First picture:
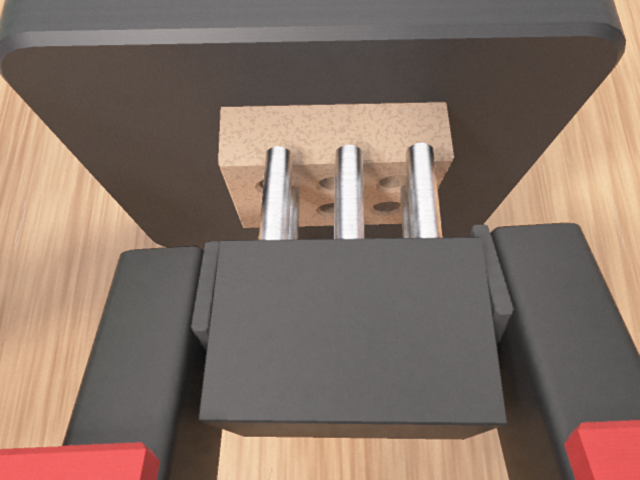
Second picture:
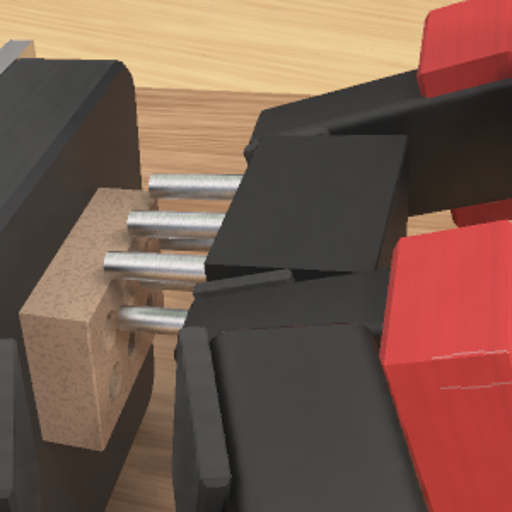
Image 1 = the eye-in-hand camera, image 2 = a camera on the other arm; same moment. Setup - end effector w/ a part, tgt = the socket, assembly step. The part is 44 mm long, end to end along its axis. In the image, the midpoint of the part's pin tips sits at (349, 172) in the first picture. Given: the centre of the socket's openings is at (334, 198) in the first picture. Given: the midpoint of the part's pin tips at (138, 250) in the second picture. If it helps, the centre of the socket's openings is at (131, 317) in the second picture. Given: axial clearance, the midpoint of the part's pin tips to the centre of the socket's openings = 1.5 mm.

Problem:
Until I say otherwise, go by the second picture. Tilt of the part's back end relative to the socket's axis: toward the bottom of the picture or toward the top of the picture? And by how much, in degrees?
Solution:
up, 3°
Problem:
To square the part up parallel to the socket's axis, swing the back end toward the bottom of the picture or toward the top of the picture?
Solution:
down
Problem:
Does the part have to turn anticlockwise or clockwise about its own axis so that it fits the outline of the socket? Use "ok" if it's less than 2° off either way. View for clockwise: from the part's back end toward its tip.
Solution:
clockwise
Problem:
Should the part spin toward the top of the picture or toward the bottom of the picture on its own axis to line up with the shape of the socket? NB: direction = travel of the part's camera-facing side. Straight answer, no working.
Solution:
up
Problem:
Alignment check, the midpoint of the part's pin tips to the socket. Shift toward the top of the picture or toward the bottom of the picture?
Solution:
down
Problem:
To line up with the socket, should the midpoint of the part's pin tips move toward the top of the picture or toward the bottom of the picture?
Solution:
down
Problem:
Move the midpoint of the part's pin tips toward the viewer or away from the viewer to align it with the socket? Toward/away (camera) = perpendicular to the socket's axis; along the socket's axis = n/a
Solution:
away
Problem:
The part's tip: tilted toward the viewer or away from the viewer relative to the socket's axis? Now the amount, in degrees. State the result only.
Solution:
away, 6°
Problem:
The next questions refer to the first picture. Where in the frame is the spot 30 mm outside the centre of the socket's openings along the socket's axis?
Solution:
(340, 342)
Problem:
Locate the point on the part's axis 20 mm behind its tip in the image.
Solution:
(350, 275)
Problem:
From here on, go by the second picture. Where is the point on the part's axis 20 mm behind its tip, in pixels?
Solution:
(245, 255)
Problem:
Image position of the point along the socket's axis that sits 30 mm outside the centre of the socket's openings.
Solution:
(291, 338)
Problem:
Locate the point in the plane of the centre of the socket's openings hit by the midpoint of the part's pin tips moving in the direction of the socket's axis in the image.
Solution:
(130, 249)
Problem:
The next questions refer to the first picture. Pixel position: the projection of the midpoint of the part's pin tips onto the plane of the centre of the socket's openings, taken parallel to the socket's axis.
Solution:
(348, 165)
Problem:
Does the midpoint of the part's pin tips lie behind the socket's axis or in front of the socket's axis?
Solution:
in front
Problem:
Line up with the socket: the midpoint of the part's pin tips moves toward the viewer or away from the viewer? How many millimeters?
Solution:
away, 14.0 mm
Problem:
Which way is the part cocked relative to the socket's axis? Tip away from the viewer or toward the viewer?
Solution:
away
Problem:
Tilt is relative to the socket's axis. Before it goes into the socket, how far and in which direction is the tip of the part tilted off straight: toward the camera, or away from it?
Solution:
6° away from the camera
